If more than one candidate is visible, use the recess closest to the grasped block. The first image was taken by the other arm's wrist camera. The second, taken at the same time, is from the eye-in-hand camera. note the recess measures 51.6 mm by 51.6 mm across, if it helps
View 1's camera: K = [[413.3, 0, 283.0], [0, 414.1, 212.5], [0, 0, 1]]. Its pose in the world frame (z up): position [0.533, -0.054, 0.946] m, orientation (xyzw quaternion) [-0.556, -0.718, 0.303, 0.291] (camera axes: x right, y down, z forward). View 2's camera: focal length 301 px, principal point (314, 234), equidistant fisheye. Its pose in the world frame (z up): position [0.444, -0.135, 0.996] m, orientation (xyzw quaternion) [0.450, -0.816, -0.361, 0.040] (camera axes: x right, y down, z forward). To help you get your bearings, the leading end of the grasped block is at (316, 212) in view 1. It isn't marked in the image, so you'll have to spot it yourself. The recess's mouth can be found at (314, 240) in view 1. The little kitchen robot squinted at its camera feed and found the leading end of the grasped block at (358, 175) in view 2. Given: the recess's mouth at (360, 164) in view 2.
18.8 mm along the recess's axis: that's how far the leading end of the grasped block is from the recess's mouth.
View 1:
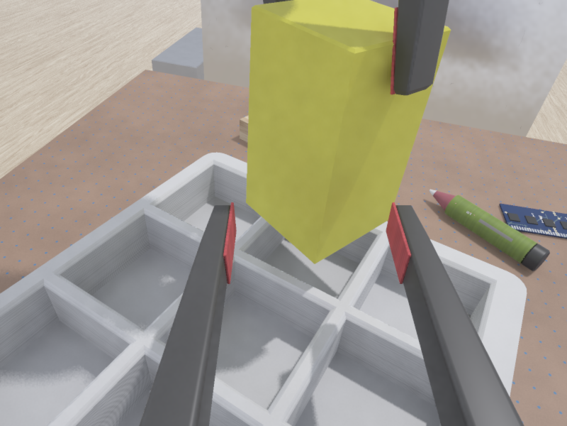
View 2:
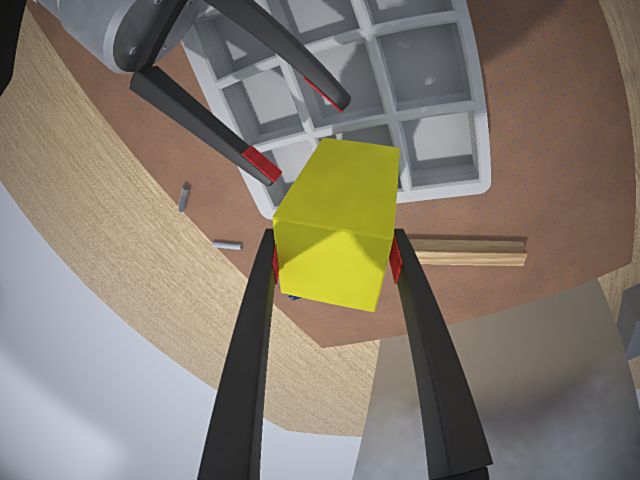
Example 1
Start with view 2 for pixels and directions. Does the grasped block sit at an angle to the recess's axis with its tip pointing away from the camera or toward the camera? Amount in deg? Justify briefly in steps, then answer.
If it were straight, the grasped block would be seen about 29° from end-on
It's seen about 29° from end-on
Its rear end leans 29 - 29 = 0°
=> 0 degrees
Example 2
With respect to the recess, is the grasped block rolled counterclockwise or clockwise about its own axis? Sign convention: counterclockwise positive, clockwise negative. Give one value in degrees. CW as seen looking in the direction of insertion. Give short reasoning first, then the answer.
Across its tip, its midline runs from (324, 170) to (393, 180)
Matched to the recess, that would run from (325, 180) to (392, 169)
So it's rolled about 20° clockwise
=> -20
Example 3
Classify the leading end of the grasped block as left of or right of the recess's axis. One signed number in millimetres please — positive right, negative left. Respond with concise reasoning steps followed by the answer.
Tip at (358, 175), recess at (360, 164)
Gap along the axis ≈ 18.8 mm
Pushed straight in, it lands at (361, 163)
Its miss has a component of 0.6 px right
Scale that way ≈ 1.37 px/mm
Offset = 0.6 / 1.37 = 0.4 mm
=> 0.4
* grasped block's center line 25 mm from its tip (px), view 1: (324, 170)
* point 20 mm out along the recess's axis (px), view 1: (319, 210)
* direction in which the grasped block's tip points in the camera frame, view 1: [-0.08, 0.76, 0.65]
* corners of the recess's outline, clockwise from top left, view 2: (317, 139), (387, 124), (402, 189), (337, 198)
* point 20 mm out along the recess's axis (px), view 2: (356, 177)
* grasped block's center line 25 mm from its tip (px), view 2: (352, 194)
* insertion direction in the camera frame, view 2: [0.26, -0.62, 0.74]
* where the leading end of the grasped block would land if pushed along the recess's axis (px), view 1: (312, 240)
